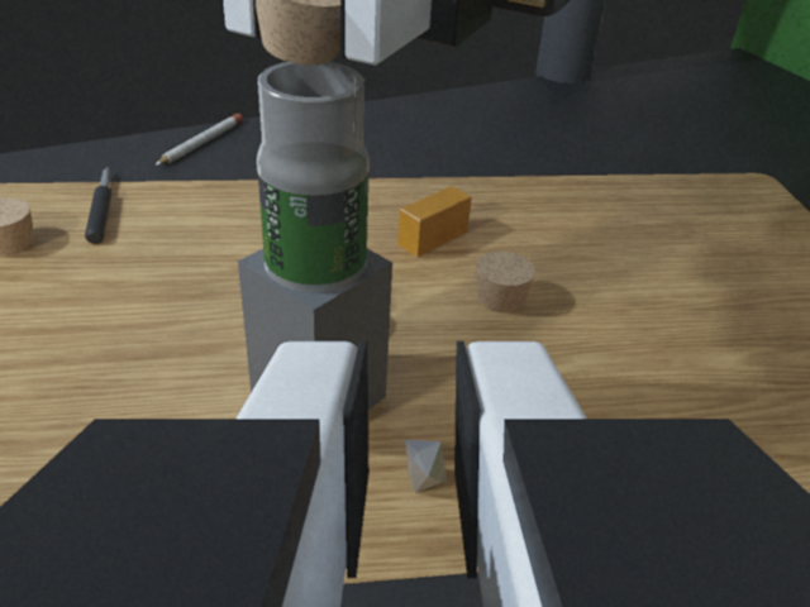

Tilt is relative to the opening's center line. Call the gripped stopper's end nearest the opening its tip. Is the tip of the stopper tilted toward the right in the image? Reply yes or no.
no
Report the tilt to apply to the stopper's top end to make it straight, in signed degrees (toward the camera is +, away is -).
-8°
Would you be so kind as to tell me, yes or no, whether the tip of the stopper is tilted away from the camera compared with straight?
Yes
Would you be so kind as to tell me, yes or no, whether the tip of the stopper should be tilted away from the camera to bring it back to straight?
No
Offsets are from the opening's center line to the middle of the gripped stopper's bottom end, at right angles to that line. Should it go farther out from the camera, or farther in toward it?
Farther out from the camera, 6.6 mm.
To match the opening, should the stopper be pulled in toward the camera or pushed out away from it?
Pushed out
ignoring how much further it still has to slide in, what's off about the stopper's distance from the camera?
it's too close
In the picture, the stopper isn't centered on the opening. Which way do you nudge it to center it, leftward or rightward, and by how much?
Rightward, 3.7 mm
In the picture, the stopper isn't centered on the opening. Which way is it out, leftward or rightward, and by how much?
Leftward, 3.7 mm
